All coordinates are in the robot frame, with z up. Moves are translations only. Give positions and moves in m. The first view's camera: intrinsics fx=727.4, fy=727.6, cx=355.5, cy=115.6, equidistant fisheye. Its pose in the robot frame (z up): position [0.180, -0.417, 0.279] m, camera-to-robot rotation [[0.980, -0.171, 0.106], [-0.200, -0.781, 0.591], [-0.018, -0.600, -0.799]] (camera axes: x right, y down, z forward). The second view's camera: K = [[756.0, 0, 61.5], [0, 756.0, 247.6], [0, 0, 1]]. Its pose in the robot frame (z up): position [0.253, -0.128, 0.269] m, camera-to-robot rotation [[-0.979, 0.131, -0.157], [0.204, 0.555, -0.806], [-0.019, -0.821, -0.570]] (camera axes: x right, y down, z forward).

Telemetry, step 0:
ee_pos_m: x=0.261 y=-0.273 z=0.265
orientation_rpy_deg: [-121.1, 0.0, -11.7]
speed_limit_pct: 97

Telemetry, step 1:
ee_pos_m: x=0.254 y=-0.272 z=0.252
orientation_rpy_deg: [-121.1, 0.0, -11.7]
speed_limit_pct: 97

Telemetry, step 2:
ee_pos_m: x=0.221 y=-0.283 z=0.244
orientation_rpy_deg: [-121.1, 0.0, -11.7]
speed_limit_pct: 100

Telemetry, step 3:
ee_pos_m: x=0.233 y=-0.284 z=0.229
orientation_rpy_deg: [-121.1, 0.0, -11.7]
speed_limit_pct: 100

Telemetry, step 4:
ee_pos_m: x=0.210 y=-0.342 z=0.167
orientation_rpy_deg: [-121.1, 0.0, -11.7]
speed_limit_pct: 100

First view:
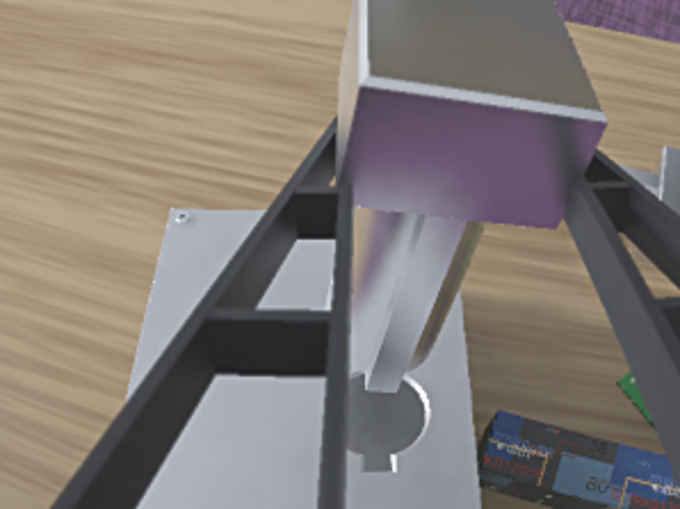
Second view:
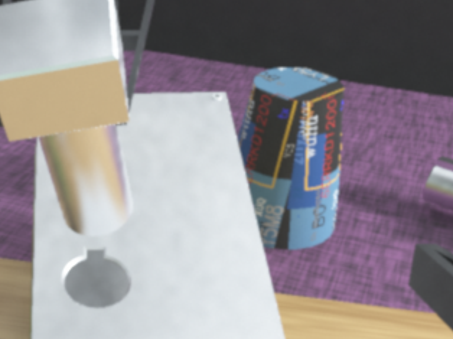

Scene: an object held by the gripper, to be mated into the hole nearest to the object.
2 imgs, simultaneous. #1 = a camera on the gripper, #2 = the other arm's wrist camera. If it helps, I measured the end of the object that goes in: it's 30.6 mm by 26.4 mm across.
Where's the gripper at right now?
x=0.210 y=-0.342 z=0.167
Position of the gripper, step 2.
x=0.221 y=-0.283 z=0.244
